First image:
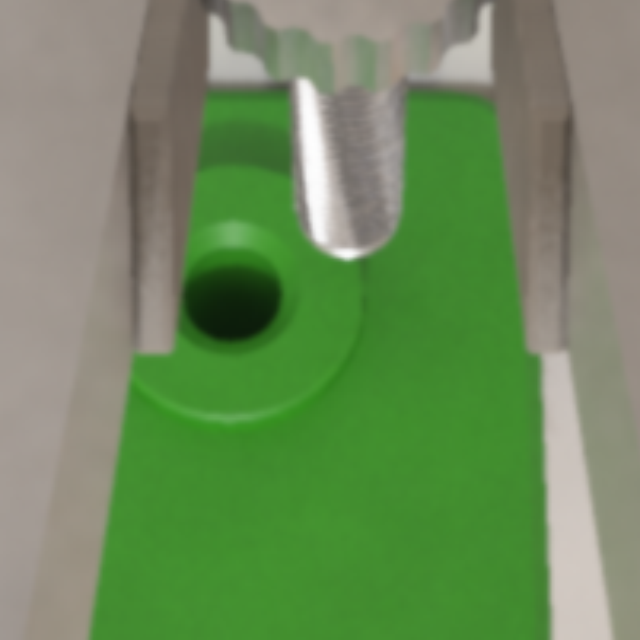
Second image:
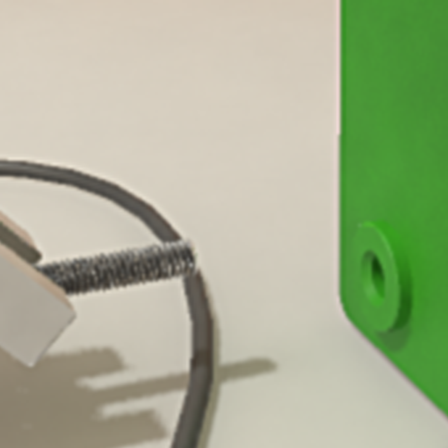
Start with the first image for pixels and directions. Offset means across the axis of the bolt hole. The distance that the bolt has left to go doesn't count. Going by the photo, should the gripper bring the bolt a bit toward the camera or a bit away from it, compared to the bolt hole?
A bit away from the camera, 7.8 mm.
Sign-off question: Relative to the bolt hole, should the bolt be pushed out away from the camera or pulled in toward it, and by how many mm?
Out away from the camera, 7.8 mm
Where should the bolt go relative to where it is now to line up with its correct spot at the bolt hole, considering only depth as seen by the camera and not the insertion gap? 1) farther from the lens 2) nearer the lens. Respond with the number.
1
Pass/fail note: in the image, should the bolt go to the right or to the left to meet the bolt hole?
To the left
